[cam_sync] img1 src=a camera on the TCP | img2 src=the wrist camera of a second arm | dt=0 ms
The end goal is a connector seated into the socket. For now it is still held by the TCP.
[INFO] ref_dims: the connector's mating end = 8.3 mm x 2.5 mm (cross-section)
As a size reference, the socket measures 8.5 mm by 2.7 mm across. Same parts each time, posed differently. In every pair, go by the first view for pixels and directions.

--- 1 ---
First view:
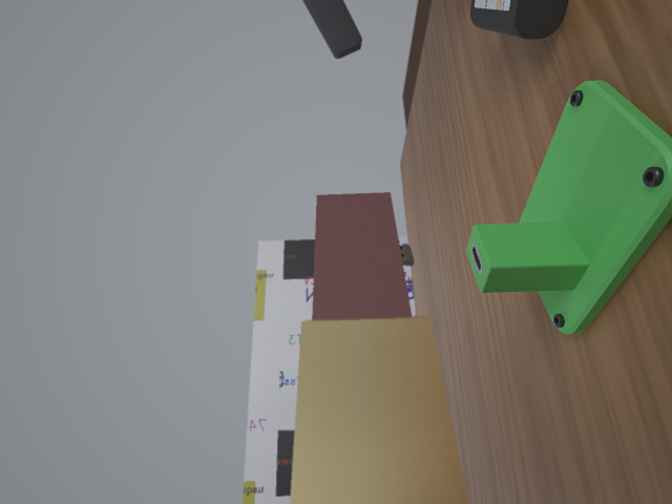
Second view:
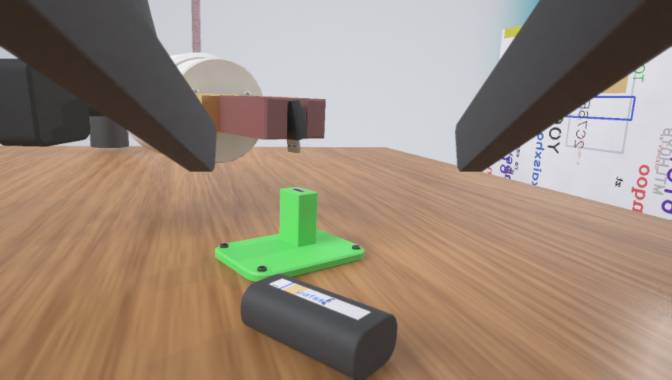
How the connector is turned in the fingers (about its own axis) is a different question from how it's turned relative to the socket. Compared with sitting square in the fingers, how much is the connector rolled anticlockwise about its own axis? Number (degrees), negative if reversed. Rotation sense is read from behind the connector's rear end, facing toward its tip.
10
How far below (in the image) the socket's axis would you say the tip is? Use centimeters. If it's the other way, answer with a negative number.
-0.1

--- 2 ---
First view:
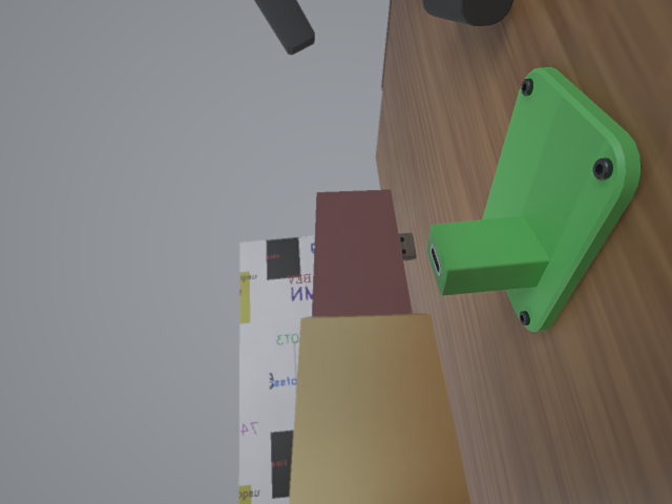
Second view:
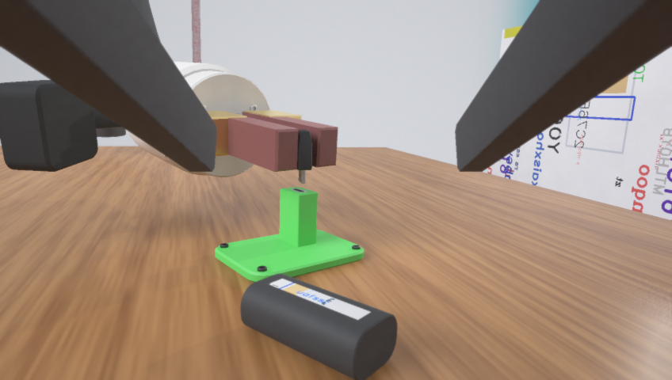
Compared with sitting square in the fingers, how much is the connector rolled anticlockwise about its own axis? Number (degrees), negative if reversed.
-25
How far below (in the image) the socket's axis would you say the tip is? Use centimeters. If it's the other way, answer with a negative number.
-0.4
